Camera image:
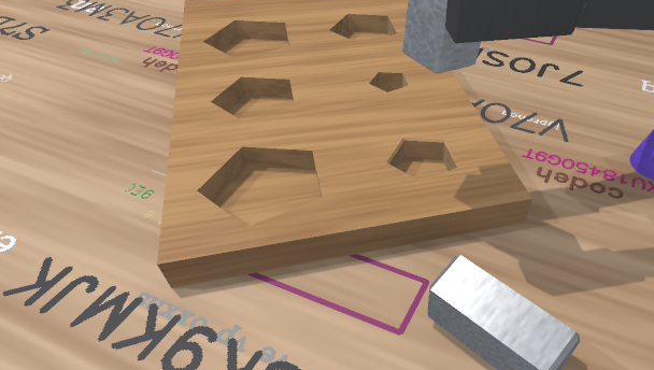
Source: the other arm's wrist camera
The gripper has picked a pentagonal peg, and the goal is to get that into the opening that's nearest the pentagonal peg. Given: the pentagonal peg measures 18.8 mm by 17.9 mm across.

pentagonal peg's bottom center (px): [438, 55]
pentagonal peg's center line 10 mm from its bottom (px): [445, 17]
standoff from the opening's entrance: 37.3 mm
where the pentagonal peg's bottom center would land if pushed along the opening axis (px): [430, 168]

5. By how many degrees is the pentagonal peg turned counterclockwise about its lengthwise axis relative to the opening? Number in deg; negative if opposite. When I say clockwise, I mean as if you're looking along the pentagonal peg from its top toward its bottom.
-3

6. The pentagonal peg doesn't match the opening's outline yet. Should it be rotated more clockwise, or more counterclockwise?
It should be rotated more counterclockwise.

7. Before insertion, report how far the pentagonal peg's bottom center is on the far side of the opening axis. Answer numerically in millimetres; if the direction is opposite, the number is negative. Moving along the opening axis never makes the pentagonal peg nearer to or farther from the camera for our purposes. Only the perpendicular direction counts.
-5.5

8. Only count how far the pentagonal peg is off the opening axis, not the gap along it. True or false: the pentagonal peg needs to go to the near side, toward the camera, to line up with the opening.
False

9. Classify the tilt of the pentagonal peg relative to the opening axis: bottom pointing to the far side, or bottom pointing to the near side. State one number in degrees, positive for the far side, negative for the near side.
4

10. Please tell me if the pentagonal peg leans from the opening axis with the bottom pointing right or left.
left
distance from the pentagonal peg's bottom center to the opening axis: 6.1 mm
